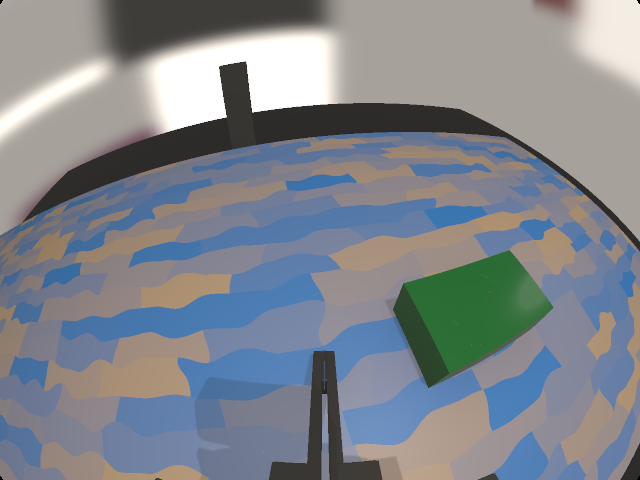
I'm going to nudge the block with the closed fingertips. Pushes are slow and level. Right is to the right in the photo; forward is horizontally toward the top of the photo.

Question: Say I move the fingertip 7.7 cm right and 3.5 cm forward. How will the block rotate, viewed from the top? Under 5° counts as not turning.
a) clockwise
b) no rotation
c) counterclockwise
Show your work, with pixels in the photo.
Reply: The push goes from (324, 356) to (435, 299).
In the photo, it goes mostly right.
The center of mass is at (479, 311). Projected to the push's height, it's at (474, 317).
The push's line passes above the center of mass.
Pushing right, above the center of mass, turns it clockwise.
Answer: a

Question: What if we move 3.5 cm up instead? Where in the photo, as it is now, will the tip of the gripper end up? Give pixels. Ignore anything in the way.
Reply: (323, 330)

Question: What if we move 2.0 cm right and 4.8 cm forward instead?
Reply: (353, 287)

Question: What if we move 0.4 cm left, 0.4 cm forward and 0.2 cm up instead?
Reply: (316, 350)

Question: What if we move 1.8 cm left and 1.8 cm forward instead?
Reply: (293, 328)
